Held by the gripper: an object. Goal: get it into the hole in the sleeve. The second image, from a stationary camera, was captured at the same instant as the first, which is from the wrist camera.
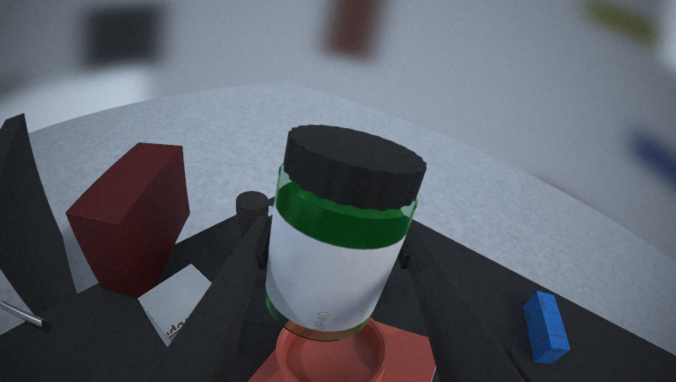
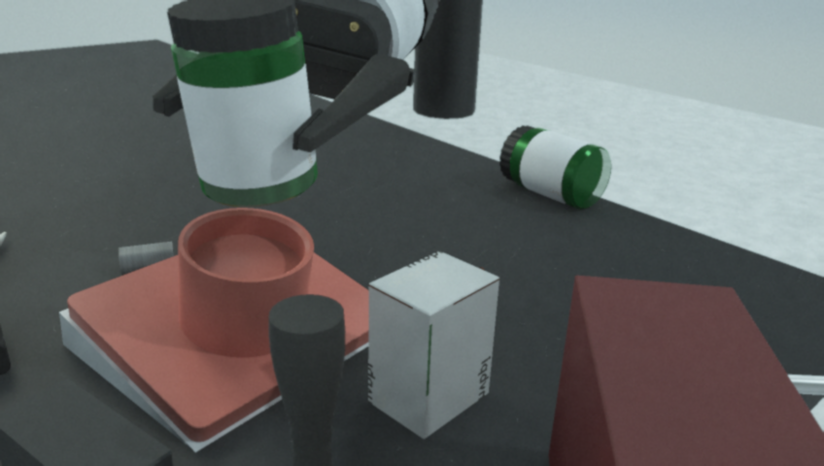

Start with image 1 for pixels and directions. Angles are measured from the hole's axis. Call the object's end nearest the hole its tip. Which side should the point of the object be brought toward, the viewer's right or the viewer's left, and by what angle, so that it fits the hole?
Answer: The viewer's right, 12°
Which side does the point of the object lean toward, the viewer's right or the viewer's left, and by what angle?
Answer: The viewer's left, 12°
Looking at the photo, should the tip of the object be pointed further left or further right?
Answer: It should be pointed further right.
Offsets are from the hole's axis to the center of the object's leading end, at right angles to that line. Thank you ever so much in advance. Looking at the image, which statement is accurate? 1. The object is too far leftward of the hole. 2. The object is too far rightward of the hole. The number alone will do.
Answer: 1
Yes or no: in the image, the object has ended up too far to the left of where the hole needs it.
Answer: Yes
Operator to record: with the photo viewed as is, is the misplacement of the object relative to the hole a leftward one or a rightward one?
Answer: Leftward
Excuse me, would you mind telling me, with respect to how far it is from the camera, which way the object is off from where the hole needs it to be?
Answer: Too far from the camera
